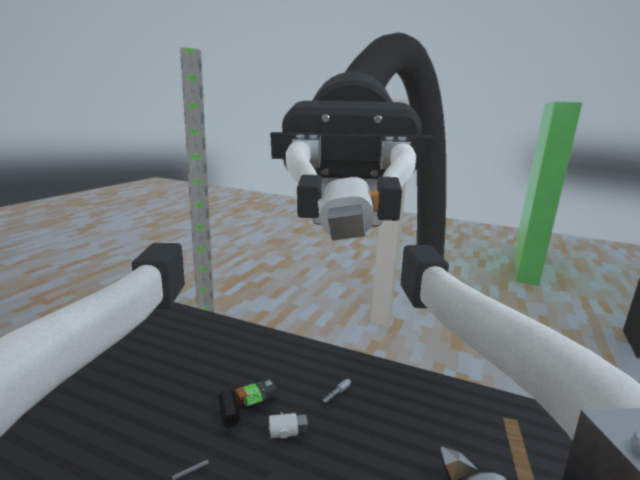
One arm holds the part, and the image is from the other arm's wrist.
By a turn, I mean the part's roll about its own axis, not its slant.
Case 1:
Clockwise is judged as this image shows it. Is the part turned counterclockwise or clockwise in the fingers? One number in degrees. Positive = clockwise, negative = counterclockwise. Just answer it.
-10
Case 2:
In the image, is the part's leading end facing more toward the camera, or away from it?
Toward
